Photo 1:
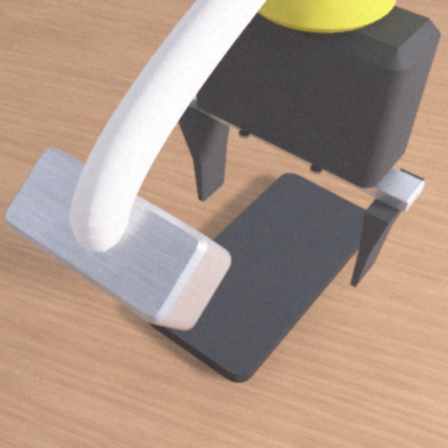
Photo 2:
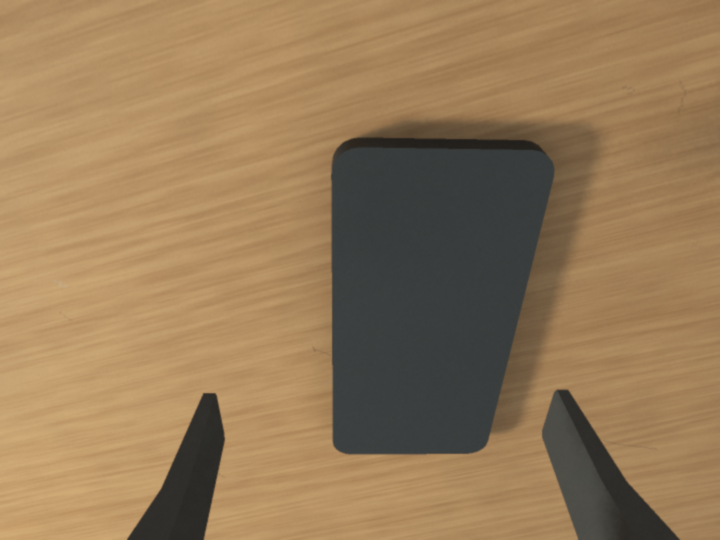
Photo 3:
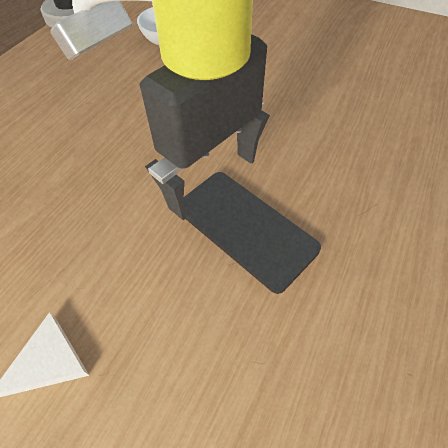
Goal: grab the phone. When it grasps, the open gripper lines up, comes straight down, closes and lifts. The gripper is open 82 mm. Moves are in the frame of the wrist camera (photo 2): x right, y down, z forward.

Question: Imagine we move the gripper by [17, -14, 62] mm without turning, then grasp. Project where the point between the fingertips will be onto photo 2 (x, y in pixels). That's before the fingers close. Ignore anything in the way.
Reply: [424, 329]

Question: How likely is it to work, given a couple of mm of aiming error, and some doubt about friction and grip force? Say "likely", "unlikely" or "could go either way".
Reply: could go either way

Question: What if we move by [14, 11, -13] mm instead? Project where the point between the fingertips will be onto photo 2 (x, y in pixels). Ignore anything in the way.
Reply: [451, 478]

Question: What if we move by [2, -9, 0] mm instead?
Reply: [393, 376]

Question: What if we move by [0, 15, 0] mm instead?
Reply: [385, 472]

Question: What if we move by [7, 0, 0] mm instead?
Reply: [413, 413]
